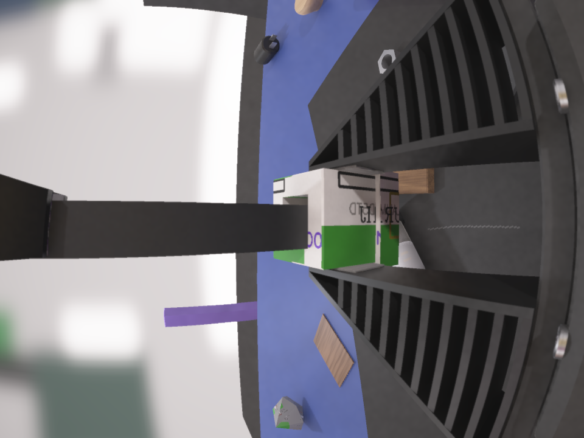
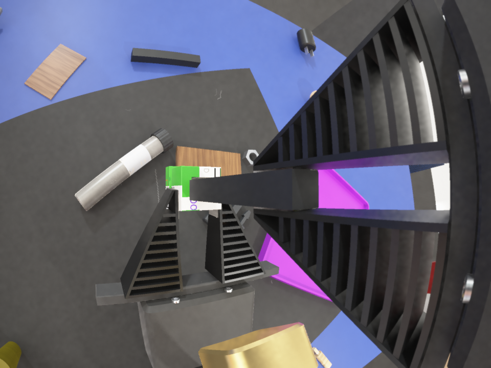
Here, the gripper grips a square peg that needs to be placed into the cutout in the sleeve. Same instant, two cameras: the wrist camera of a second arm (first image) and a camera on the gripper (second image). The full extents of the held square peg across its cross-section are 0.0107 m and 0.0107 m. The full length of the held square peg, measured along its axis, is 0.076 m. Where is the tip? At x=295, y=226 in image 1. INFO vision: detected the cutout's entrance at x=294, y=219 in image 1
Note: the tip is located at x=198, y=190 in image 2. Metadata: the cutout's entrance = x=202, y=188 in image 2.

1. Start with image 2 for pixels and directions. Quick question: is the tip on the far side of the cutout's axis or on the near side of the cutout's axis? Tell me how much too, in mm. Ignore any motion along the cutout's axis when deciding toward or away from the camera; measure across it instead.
near side, 2.0 mm
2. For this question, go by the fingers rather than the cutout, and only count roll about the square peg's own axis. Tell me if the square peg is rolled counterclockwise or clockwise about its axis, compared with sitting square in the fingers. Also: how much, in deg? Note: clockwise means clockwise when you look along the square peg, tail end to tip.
0 degrees
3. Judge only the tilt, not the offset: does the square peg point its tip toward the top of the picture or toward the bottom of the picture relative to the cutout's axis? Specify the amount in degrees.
0 degrees
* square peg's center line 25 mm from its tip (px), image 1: x=200, y=227
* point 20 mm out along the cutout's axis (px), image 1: x=221, y=219
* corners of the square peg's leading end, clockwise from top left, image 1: x=285, y=206, x=307, y=205, x=307, y=248, x=285, y=245
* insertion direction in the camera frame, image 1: [0.84, 0.00, 0.54]
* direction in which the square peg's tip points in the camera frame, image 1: [0.84, 0.00, 0.54]
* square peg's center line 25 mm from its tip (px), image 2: x=219, y=189
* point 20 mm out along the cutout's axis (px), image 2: x=218, y=188
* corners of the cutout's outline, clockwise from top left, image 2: x=191, y=176, x=212, y=177, x=212, y=199, x=191, y=199
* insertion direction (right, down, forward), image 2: [-0.54, 0.02, 0.84]
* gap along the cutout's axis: 0.1 mm
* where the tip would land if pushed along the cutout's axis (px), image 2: x=198, y=190
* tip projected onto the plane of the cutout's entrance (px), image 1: x=296, y=226
